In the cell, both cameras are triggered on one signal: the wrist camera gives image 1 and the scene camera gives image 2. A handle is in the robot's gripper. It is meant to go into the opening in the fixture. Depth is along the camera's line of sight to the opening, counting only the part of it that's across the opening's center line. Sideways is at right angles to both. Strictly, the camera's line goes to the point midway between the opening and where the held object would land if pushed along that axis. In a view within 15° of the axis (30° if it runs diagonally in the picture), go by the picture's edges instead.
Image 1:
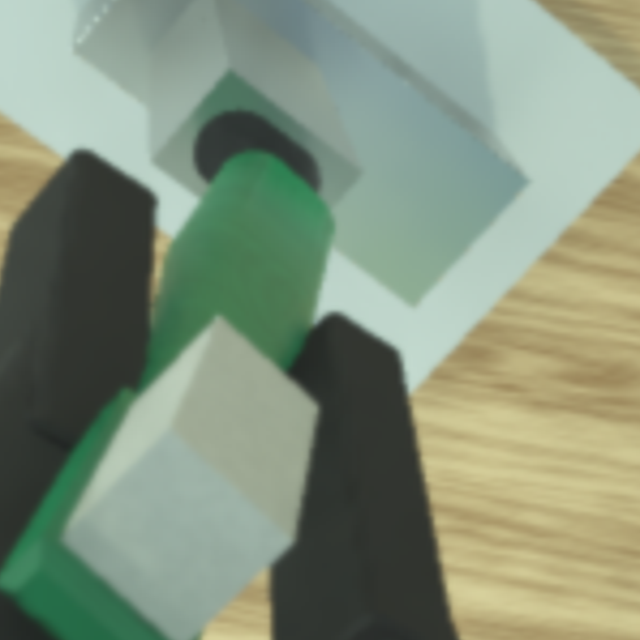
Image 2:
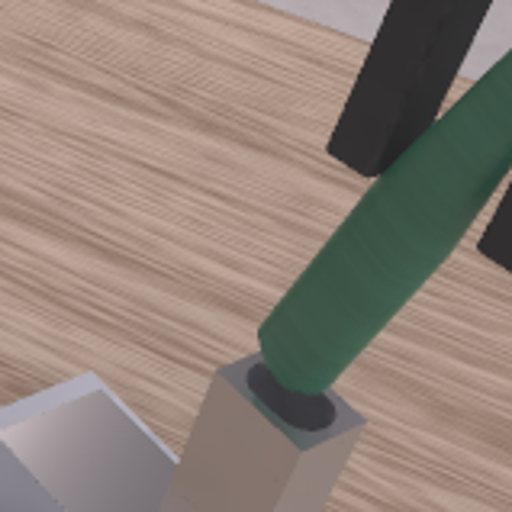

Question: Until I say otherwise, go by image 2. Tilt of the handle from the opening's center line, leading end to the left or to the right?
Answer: left

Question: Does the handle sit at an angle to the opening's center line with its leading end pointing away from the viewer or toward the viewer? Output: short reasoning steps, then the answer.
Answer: If it were straight, the handle would be seen about 50° from end-on
It's seen about 44° from end-on
Its tail end leans 50 - 44 = 6° toward the viewer, so its leading end points away from the viewer
=> away

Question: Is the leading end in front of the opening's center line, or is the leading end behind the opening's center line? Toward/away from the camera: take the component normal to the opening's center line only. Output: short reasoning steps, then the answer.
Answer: Image 2: leading end at [284, 367], opening at [290, 395]
Image 1: leading end at [277, 202], opening at [257, 167]
Let g be the gap along the axis, d the offset away from image 2's camera, and s the offset to the right in image 2
s ≈ -2.9 mm
In image 2 it looks 4.1 mm out along the axis: 0.76 g + 0.65 d = 4.1
In image 1 it looks 4.9 mm out along the axis: 0.34 g + 0.88 d - 0.34 s = 4.9
Solving: g = 2.4 mm, d = 3.5 mm
=> behind

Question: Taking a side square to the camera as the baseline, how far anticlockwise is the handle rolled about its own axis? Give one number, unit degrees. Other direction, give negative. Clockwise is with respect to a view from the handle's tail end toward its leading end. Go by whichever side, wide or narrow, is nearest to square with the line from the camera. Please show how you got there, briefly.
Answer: Across its leading end, its midline runs from [268, 346] to [300, 390]
Square to the camera, that would run from [261, 350] to [306, 385]
So it's rolled about 22° clockwise
=> -22

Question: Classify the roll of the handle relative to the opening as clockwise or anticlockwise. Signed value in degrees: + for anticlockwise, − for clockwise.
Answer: -2
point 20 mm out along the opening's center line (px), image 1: [270, 225]
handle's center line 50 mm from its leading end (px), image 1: [229, 312]
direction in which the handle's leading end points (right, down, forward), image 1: [0.13, -0.16, 0.98]
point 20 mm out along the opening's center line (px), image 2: [328, 312]
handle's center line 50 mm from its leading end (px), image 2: [438, 187]
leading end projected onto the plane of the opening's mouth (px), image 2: [280, 377]
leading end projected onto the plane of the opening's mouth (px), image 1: [275, 195]

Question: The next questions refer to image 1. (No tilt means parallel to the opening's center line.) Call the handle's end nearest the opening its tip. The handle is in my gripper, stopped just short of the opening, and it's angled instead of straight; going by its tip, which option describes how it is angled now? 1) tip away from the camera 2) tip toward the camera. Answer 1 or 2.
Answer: 1

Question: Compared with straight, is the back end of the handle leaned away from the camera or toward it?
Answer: Toward the camera

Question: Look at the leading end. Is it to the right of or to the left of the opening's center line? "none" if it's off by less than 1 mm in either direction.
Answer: right
